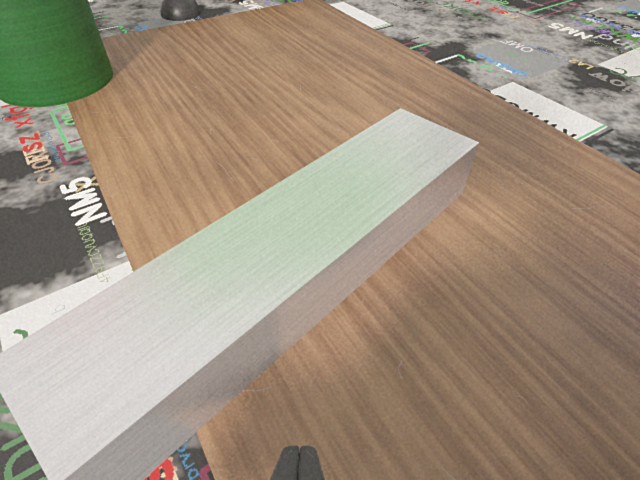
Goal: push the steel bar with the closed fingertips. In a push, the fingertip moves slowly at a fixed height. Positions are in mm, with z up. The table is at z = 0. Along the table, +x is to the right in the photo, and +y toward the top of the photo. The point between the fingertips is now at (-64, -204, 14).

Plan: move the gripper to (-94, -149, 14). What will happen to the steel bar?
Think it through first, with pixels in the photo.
The push goes from (299, 455) to (217, 288).
In the photo, it goes mostly up.
The center of mass is at (294, 252).
The push's line passes left of the center of mass.
Pushing up, left of the center of mass, turns it clockwise.
Answer: It slides, and turns clockwise by about 15° (seen from above).
